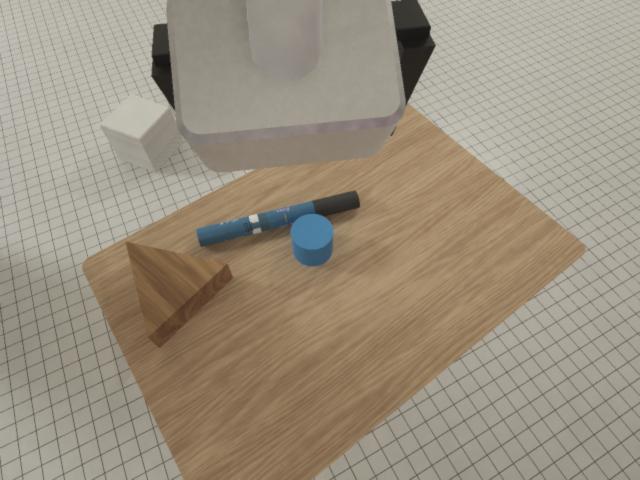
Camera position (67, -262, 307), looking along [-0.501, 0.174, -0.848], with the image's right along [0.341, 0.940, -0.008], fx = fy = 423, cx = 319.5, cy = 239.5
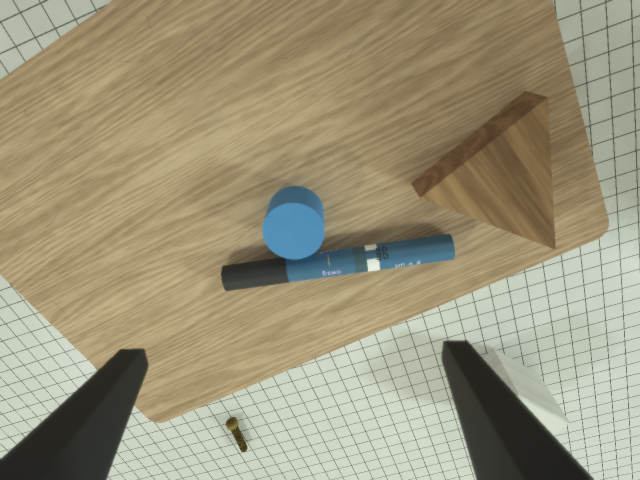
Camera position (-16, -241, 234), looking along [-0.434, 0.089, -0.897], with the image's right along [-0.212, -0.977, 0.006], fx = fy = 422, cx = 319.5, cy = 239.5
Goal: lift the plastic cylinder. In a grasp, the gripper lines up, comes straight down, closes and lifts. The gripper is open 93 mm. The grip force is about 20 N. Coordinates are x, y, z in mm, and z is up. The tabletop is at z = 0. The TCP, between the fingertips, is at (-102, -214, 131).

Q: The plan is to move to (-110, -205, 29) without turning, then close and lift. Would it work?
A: No

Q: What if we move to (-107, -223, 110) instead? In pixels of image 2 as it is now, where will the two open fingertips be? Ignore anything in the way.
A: (195, 320) and (452, 314)

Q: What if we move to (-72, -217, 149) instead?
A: (82, 310) and (461, 300)
